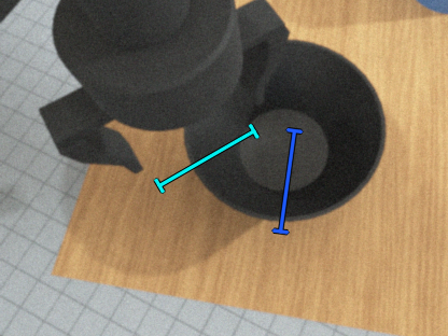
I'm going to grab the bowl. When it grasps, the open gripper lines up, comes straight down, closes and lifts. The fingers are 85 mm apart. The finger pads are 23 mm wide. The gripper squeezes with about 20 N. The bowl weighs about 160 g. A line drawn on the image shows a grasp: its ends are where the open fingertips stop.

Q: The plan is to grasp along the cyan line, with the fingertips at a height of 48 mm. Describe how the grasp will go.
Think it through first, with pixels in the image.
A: Open fingertips: (159, 185) and (253, 131)
Way in: clear.
The fingers overlap it by 9 mm from their tips.
Width at the pads: 13 mm
Once gripped, the pads press on it about 20° from head-on.
Weight: about 160 g
Center of mass: (284, 139), 75 mm horizontally from the middle of where it's gripped
That's more twist than the pads can resist.
Answer: It swings in the fingers, since they grip too far from its center of mass.
